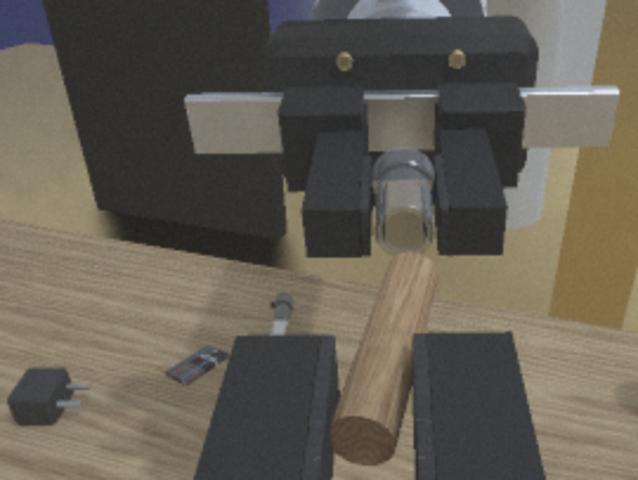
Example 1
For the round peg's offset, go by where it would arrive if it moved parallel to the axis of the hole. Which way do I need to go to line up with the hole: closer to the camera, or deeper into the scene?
Deeper into the scene.
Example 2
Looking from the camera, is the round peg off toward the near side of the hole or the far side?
Near side
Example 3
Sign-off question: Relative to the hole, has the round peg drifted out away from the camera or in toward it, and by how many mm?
In toward the camera, 4 mm
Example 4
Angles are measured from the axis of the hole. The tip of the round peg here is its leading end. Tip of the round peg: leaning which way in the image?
Right
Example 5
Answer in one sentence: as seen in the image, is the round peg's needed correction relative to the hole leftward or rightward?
Its needed correction is leftward.
